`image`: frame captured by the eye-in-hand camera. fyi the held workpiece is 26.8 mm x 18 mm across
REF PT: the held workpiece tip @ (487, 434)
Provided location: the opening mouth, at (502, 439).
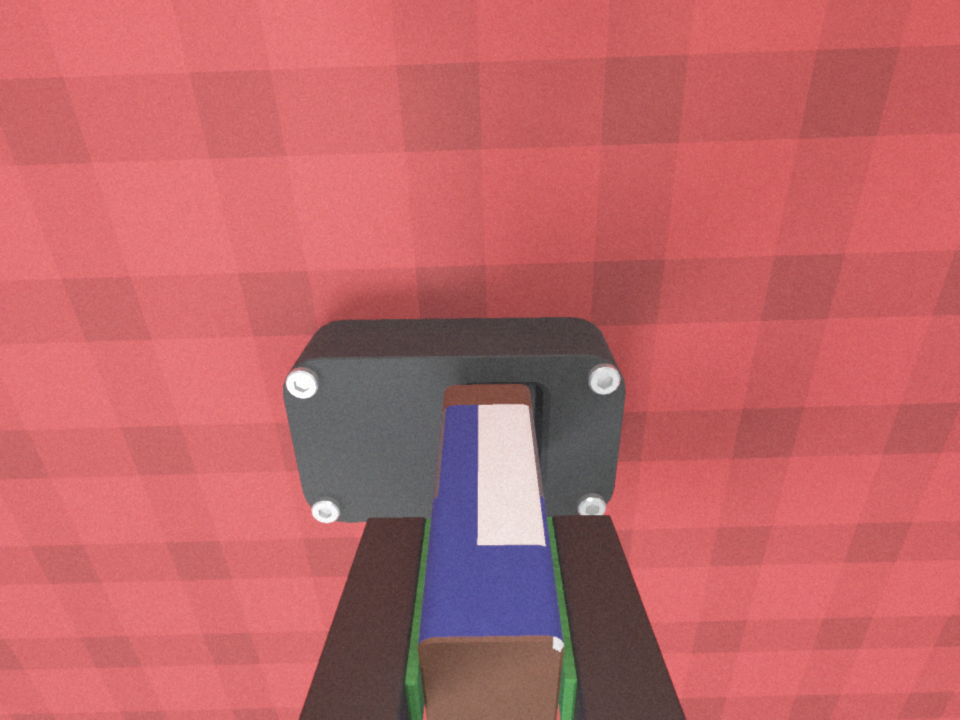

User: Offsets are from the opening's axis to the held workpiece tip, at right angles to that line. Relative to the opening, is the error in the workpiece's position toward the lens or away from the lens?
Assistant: Toward the lens
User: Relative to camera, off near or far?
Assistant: Near
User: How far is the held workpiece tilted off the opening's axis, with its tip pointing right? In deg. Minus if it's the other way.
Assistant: 0
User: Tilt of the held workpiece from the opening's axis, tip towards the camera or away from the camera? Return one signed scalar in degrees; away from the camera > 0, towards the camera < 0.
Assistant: -4
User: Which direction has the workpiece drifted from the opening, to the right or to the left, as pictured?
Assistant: It has drifted to the left.
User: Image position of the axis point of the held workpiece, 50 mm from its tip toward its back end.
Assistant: (490, 657)
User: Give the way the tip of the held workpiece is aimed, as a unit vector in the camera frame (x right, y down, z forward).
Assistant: [-0.01, -0.52, 0.86]
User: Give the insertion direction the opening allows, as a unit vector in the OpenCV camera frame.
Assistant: [0.00, -0.46, 0.89]
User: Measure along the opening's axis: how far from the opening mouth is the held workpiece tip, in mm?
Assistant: 5.9 mm
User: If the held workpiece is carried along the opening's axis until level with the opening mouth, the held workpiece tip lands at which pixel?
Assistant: (487, 419)
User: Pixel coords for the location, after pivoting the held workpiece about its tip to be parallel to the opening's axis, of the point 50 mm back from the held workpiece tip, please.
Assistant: (489, 641)
